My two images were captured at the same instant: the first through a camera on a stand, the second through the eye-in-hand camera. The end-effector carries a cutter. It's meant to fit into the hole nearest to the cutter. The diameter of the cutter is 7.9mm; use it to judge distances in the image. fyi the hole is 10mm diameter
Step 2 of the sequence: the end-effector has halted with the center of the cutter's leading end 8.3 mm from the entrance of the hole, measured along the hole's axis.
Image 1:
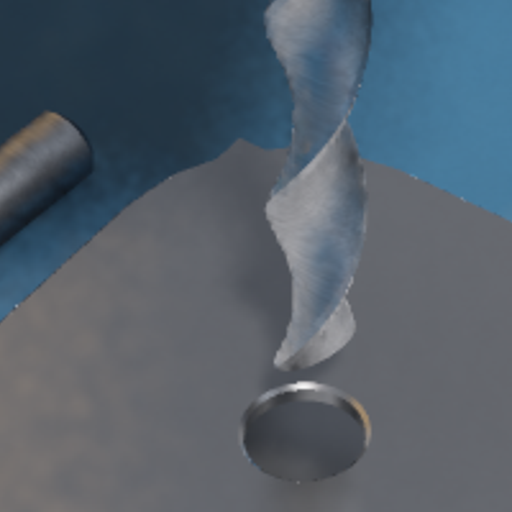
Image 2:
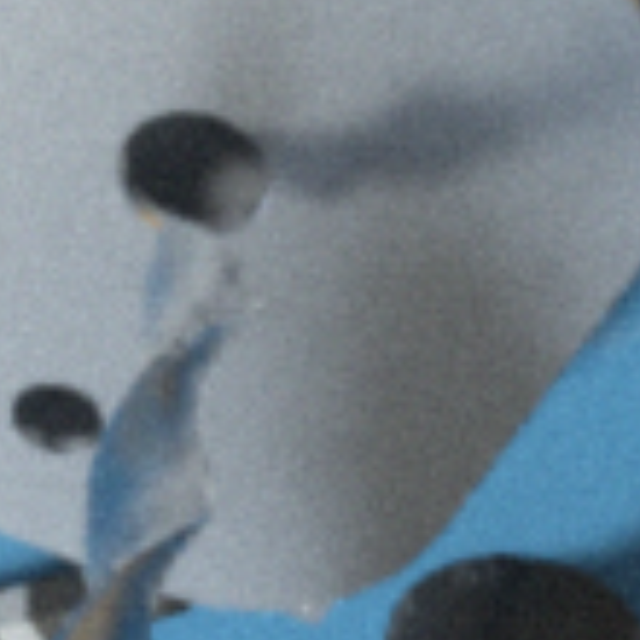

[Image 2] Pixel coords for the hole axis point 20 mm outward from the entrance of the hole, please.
(162, 363)
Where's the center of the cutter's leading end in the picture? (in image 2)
(209, 257)
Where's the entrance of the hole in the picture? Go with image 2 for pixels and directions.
(194, 177)
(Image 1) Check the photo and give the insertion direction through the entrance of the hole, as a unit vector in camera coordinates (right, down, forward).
[-0.10, 0.81, 0.58]
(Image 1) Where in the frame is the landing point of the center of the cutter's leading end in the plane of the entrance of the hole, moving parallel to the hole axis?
(313, 415)
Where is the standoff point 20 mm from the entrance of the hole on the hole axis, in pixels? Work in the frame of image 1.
(308, 254)
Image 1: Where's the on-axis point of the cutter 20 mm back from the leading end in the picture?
(316, 168)
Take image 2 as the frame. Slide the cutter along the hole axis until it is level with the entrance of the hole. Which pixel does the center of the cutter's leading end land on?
(221, 184)
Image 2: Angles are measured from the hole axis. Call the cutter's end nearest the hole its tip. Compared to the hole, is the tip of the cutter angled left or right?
Right.
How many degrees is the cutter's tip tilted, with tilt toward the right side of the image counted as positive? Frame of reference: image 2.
3°
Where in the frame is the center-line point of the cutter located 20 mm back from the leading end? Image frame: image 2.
(161, 455)
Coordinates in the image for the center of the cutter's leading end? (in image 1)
(315, 343)
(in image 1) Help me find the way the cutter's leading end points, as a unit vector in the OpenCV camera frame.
[-0.09, 0.78, 0.62]
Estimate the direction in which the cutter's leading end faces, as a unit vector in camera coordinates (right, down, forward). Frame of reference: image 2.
[0.04, -0.74, 0.67]
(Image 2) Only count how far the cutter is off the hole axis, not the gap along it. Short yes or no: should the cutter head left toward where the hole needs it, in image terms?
Yes
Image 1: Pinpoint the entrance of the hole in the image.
(304, 431)
